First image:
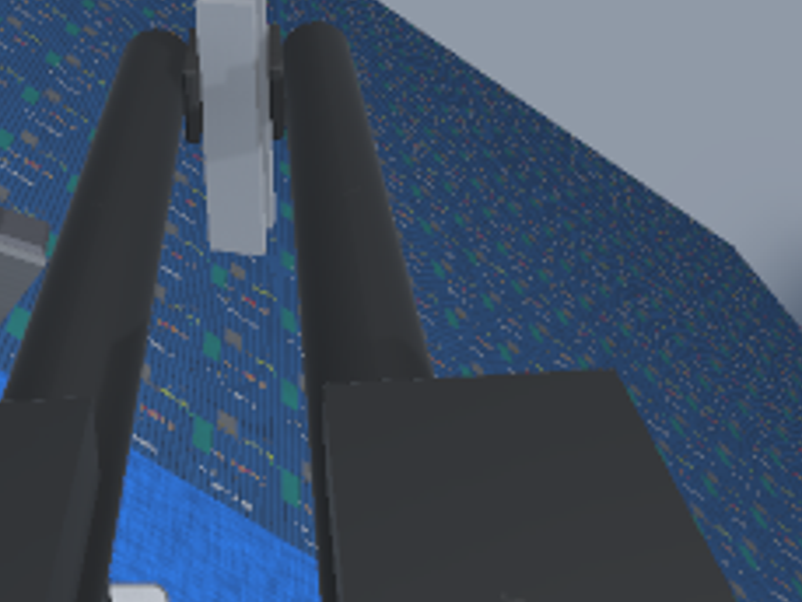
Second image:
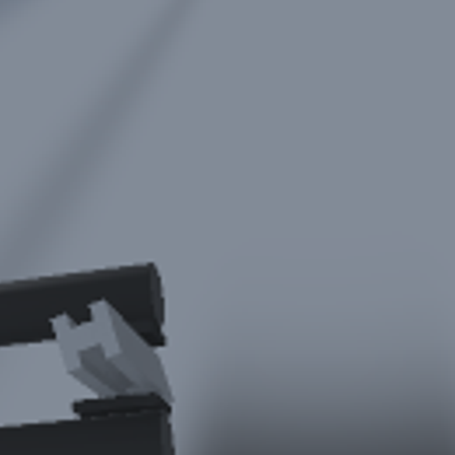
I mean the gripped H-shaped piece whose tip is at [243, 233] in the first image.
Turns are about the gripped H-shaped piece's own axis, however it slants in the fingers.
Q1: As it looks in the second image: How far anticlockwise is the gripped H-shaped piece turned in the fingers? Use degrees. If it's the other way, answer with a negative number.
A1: 14
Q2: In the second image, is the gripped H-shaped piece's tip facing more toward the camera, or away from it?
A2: toward
